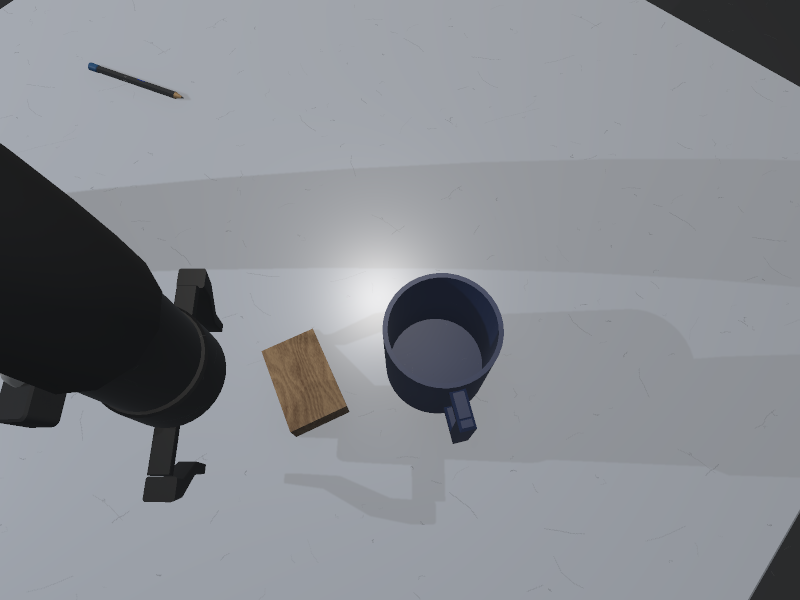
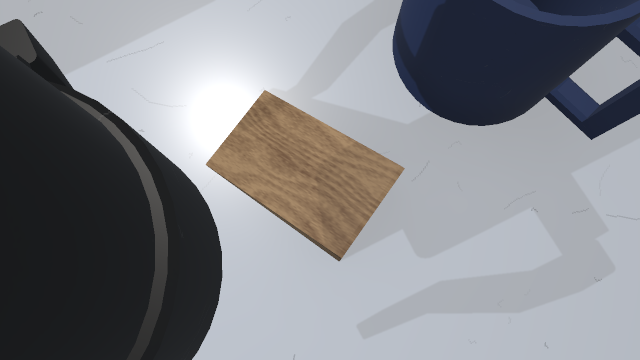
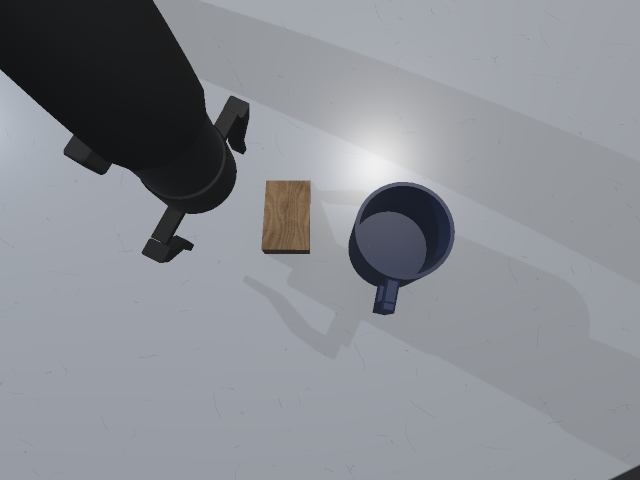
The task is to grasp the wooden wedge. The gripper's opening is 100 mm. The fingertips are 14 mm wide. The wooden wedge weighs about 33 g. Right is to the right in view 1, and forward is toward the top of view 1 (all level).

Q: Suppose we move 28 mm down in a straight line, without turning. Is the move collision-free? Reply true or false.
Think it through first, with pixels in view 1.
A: Path of the gripper's tip: (205, 395) to (216, 402)
Height above the table: 42 mm to 14 mm
Nothing is in the way.
Answer: true
